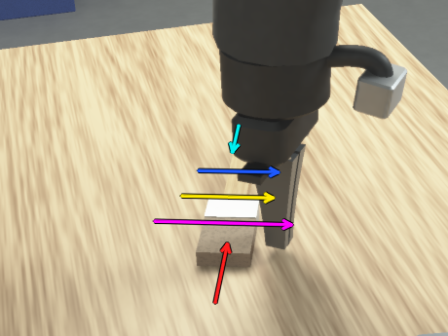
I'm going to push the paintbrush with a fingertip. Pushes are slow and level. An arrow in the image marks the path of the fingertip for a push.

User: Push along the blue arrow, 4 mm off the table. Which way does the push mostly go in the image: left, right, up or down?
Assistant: right

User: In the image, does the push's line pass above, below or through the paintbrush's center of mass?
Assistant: Above it

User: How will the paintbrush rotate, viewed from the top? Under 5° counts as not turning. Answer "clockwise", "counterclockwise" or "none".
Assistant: clockwise
